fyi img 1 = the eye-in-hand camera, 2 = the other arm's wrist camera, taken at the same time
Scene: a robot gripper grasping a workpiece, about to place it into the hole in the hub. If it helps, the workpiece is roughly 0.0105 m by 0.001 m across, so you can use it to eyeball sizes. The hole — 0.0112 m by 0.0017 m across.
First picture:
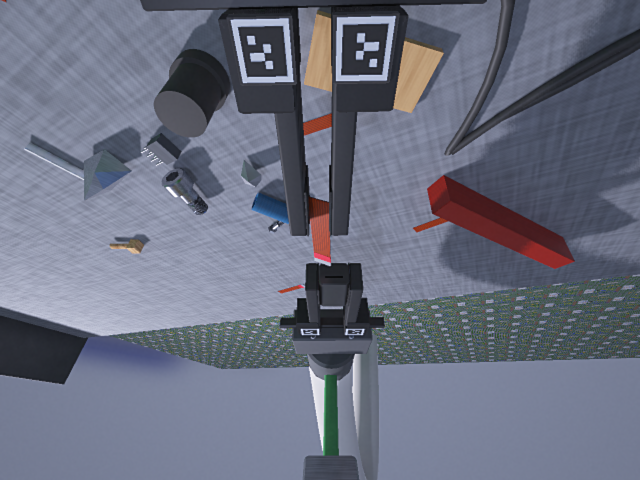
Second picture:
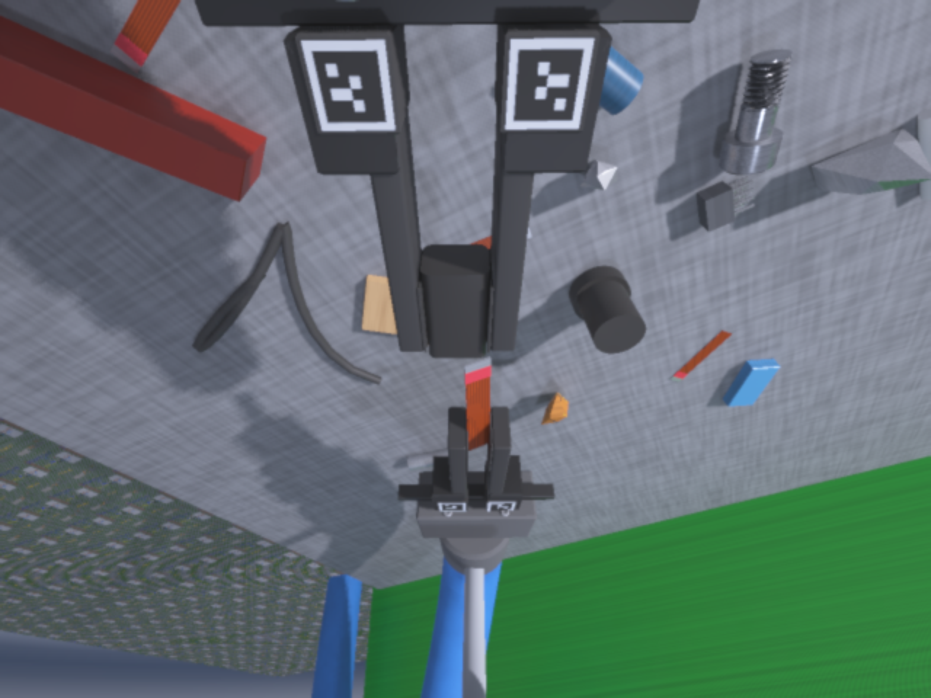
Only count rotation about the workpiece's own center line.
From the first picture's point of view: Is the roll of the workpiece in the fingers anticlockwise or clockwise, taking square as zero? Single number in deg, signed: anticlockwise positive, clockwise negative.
-23
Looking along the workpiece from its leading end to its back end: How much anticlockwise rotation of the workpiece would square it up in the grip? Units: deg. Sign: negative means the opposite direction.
-23
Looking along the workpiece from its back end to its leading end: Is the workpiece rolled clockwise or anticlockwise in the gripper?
Clockwise
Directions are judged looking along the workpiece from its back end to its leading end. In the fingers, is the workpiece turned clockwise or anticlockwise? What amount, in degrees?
23 degrees clockwise
